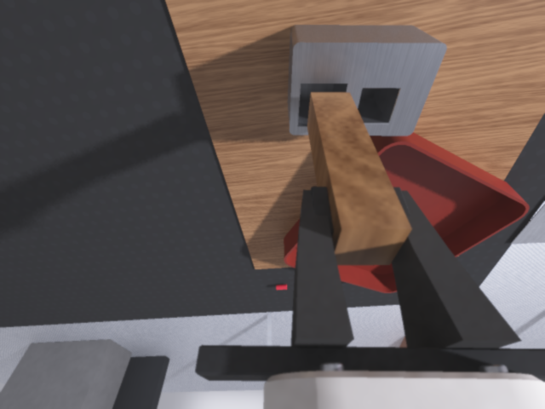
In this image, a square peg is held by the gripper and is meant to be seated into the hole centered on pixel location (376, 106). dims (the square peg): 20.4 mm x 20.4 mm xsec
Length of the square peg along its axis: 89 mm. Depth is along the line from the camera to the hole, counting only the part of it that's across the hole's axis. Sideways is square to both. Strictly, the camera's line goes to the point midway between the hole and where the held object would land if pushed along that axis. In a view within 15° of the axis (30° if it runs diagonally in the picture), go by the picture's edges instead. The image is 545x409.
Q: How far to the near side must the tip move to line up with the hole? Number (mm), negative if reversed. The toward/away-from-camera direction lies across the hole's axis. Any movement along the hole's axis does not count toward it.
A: -17
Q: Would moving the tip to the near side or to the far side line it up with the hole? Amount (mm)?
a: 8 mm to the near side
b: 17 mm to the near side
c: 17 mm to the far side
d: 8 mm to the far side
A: c
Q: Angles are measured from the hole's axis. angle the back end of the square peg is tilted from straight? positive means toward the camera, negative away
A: -2.8°
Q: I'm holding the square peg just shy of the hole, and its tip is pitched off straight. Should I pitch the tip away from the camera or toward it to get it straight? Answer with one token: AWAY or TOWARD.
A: AWAY
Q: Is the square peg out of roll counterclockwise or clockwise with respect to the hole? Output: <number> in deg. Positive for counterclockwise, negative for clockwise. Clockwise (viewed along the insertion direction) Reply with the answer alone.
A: 0.0
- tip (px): [327, 110]
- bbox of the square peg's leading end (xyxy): [307, 92, 349, 127]
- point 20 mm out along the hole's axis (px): [386, 123]
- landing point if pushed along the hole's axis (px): [325, 103]
